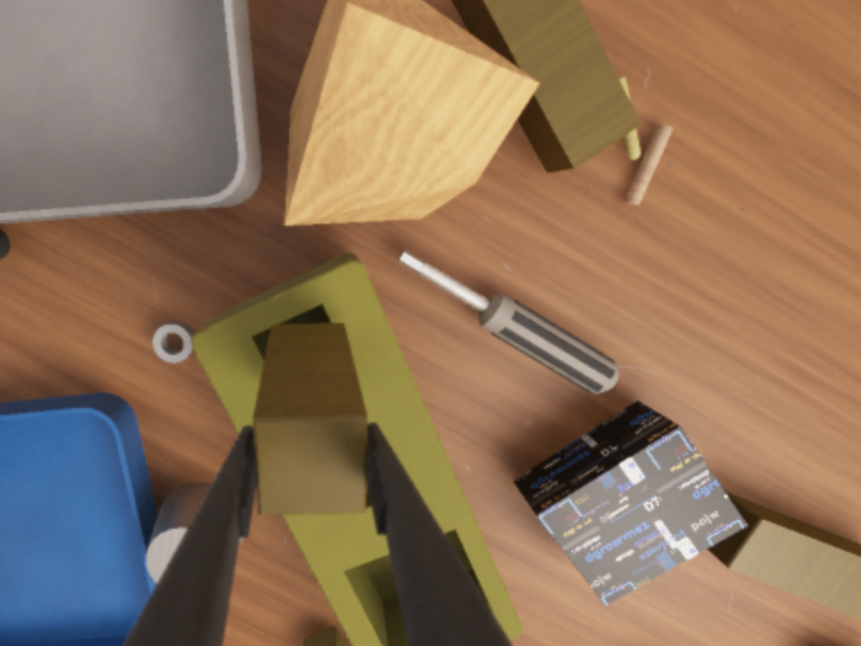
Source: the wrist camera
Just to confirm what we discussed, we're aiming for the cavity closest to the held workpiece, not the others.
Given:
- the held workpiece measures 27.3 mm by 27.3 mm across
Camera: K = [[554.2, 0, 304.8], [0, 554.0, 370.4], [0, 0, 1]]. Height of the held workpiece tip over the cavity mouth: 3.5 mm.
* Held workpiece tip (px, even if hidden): [308, 357]
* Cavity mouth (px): [303, 355]
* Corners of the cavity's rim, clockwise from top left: [251, 336], [322, 303], [355, 373], [285, 403]
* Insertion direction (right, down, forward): [0.04, -0.27, 0.96]
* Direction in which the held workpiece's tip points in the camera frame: [0.00, -0.36, 0.93]
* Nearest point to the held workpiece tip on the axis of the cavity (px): [303, 357]
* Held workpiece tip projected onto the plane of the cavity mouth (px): [308, 355]
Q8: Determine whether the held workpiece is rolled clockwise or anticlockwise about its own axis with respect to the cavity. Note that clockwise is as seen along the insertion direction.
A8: Clockwise
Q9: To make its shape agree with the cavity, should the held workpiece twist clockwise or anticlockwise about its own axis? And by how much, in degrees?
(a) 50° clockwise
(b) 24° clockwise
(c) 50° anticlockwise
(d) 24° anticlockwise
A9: d
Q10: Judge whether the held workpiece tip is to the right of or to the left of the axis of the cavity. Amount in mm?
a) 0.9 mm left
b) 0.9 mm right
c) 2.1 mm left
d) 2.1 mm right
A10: d
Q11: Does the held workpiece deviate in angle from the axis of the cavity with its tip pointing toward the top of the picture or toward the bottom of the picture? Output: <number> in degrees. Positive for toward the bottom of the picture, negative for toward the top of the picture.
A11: -5
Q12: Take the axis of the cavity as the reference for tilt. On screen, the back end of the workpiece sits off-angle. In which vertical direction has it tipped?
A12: Down
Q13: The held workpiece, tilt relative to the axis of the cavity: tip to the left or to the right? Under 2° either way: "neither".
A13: Left
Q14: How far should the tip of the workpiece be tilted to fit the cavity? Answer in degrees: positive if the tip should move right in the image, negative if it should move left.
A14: +3°
